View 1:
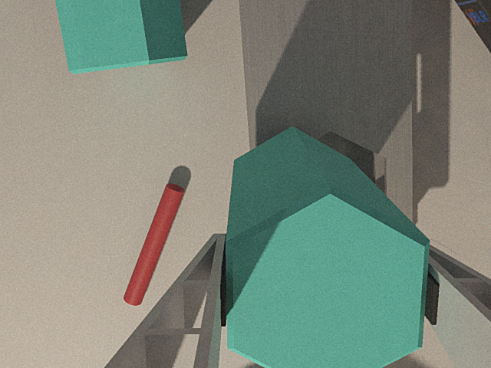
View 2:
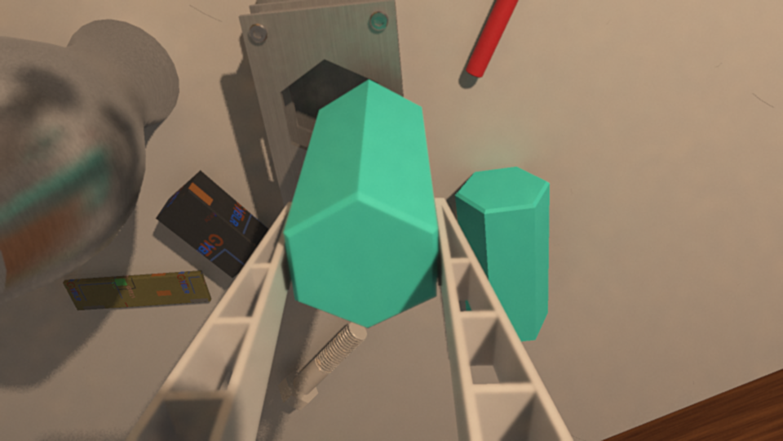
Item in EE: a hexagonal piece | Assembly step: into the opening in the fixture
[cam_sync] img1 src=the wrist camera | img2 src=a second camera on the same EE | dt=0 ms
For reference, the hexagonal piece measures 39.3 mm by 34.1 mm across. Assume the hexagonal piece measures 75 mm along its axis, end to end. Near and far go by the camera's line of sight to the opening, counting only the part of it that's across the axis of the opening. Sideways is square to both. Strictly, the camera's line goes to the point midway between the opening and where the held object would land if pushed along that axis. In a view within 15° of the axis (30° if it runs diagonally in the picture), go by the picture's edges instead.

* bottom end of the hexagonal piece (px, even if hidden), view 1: [291, 191]
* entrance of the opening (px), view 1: [332, 192]
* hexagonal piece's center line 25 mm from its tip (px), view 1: [299, 214]
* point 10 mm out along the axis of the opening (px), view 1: [337, 201]
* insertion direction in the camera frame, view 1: [0.00, -0.23, 0.97]
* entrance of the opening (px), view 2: [333, 114]
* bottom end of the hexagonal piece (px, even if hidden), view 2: [372, 134]
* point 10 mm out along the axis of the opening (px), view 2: [330, 125]
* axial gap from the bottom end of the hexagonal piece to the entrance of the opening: 10.7 mm
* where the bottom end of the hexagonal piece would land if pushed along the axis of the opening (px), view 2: [372, 122]
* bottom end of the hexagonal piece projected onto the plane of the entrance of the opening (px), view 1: [288, 182]
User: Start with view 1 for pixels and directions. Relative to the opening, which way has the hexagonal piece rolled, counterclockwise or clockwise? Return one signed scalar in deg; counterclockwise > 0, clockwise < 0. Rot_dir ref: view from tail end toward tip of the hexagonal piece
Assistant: -4
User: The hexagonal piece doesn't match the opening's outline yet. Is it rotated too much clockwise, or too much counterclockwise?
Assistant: It's rotated too much clockwise.
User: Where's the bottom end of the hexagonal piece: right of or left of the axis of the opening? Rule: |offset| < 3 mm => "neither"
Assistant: left
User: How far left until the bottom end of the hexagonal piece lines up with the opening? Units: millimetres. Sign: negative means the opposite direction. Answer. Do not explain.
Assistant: -11.1
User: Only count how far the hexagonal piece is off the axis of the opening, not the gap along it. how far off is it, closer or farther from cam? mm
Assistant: closer, 9.1 mm
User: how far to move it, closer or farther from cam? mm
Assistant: farther, 9.1 mm
